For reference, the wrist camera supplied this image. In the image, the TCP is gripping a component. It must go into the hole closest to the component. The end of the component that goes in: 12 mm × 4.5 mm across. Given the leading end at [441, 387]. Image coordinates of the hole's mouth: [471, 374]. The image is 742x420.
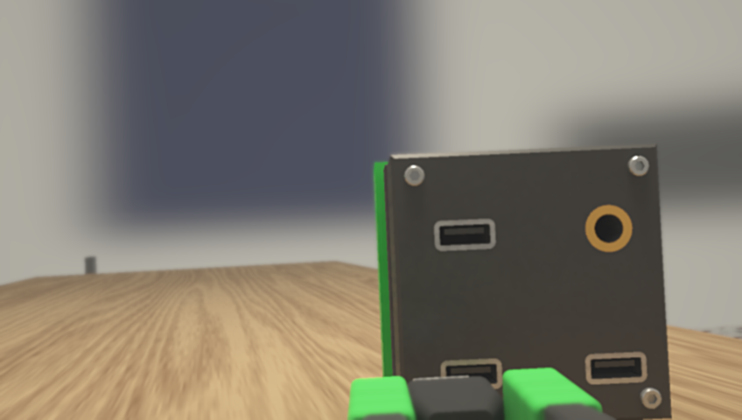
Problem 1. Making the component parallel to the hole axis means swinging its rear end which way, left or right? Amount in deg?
0°
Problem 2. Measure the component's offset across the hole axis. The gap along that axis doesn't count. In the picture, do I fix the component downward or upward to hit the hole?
Fix it downward in the picture.
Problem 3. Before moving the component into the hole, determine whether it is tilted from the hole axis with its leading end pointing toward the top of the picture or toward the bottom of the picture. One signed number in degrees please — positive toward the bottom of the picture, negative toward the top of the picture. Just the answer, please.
0
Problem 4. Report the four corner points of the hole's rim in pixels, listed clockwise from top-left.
[445, 365], [496, 363], [497, 383], [446, 386]
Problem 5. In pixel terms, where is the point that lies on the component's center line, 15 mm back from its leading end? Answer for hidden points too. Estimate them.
[449, 404]
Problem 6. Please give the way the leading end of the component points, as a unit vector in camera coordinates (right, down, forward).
[-0.01, 0.03, 1.00]
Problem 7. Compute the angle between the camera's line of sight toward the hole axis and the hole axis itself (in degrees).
14°
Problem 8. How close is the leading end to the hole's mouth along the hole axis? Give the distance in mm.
Hard to tell when looking along the axis: about 10 to 29 mm. A side view would help.
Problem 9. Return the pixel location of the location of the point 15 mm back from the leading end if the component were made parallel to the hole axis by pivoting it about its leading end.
[449, 405]
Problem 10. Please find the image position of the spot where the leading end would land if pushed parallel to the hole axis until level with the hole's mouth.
[433, 370]
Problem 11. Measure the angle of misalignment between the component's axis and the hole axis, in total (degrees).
0°
